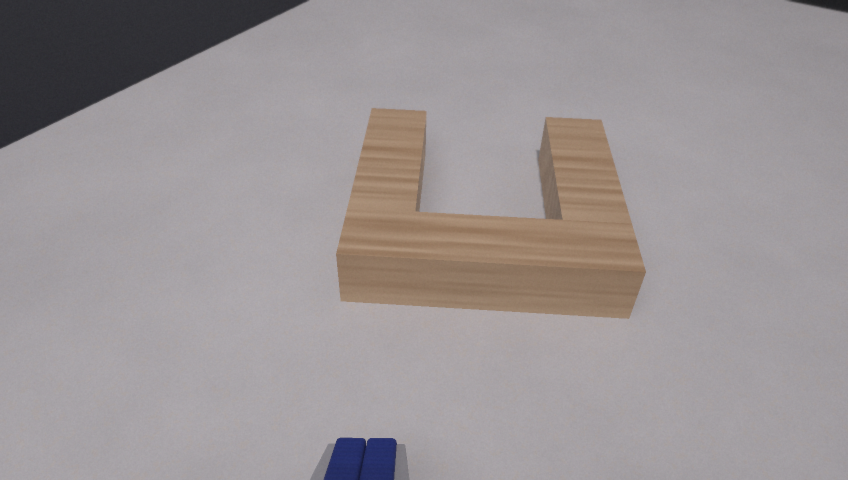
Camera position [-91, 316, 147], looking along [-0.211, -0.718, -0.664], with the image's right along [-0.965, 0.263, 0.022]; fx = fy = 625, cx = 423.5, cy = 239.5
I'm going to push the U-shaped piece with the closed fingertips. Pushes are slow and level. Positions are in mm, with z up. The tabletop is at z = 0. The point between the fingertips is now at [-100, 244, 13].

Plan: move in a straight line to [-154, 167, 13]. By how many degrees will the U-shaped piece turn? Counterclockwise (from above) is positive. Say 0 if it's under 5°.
0

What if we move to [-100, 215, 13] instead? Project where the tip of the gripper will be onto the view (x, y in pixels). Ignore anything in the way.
[343, 367]

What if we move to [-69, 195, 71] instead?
[166, 155]

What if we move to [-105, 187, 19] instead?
[343, 276]
